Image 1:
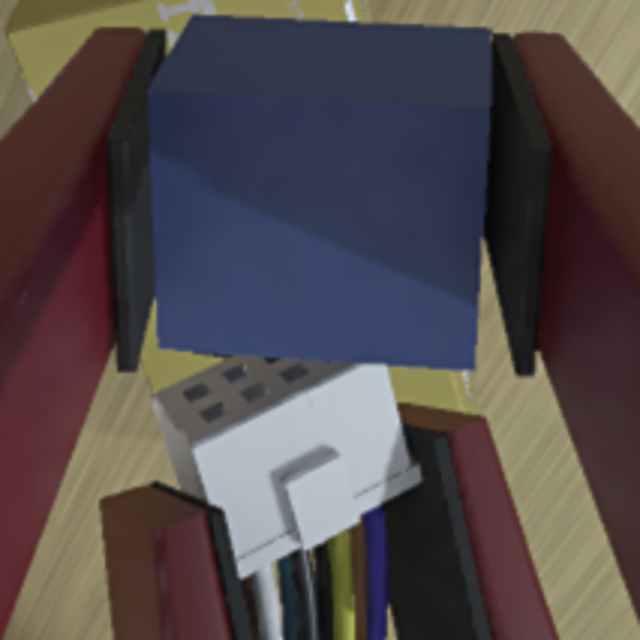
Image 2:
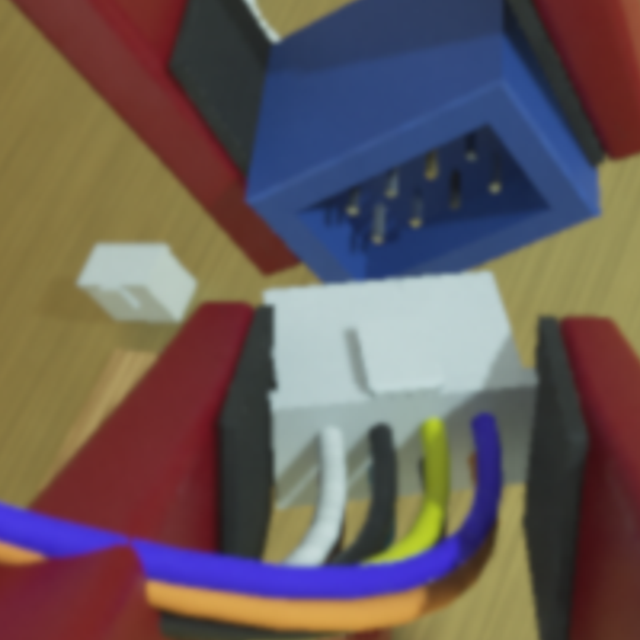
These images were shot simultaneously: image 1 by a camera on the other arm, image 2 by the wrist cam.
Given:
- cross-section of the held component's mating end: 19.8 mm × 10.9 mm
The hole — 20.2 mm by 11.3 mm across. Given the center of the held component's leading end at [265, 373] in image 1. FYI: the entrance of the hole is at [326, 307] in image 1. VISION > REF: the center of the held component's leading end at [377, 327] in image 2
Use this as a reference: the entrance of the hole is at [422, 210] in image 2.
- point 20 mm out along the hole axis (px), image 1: [325, 489]
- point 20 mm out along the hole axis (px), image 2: [414, 376]
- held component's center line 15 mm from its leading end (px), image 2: [404, 445]
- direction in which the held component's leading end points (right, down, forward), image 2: [-0.15, -0.67, 0.73]
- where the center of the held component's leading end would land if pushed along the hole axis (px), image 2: [382, 254]
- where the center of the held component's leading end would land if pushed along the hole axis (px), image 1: [264, 287]

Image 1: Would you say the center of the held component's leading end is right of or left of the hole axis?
left

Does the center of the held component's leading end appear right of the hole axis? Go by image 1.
no

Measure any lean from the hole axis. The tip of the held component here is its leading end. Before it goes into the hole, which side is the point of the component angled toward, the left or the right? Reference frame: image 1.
It's angled toward the left.

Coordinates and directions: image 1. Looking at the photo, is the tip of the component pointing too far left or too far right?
It's pointing too far left.

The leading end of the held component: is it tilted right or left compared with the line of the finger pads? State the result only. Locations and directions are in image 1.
left

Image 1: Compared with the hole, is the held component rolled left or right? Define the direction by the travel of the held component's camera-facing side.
right

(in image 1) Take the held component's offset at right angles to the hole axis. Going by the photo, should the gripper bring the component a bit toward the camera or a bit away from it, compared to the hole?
A bit toward the camera, 3.6 mm.
